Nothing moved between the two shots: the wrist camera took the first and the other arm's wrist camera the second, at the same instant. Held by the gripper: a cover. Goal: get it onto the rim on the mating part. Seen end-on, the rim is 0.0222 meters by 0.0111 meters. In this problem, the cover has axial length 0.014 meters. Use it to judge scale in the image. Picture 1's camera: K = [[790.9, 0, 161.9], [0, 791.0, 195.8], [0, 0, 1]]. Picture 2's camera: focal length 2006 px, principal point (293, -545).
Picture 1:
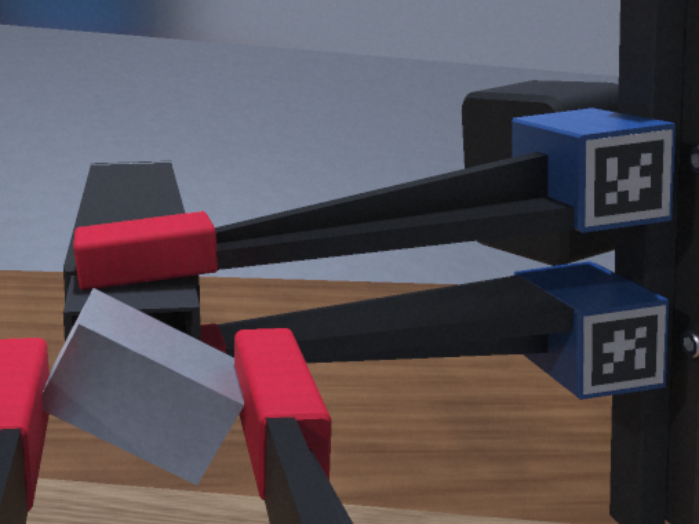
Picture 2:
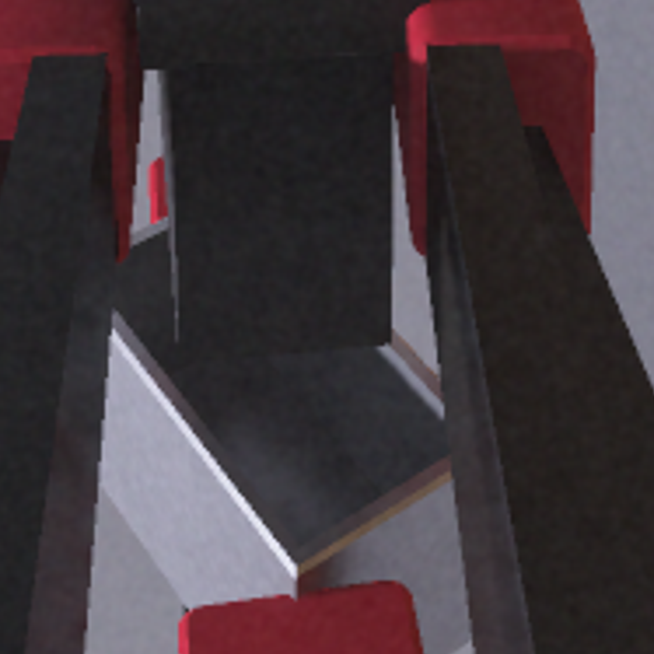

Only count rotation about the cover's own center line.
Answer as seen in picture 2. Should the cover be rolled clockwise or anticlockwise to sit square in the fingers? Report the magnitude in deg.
clockwise, 28°
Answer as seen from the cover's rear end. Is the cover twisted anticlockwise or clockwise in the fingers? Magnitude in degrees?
clockwise, 28°
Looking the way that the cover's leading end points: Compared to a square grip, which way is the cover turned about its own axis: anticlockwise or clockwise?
clockwise
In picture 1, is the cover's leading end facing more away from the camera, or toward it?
away
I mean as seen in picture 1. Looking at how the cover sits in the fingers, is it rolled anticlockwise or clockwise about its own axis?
clockwise
